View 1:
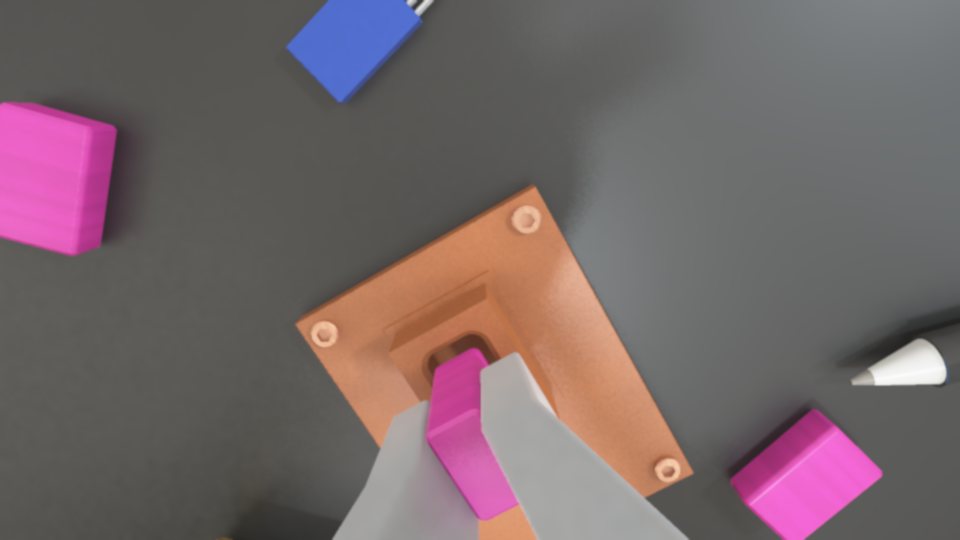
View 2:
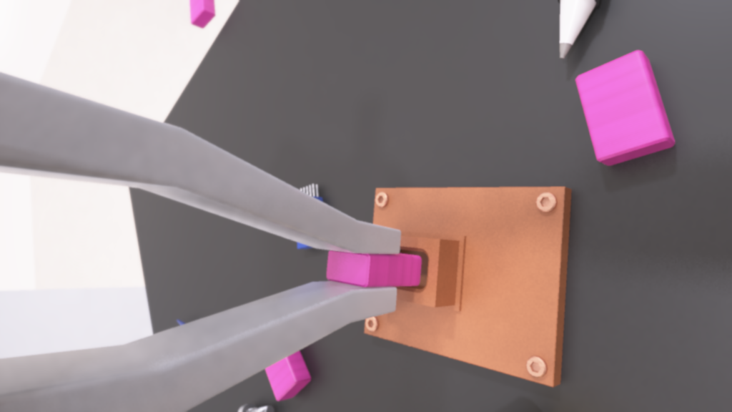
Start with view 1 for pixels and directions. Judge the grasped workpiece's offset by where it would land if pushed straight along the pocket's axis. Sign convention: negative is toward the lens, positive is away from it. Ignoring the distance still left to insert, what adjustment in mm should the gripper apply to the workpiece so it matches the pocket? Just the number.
-0.6

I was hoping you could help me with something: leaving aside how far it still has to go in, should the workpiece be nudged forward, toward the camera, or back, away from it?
forward
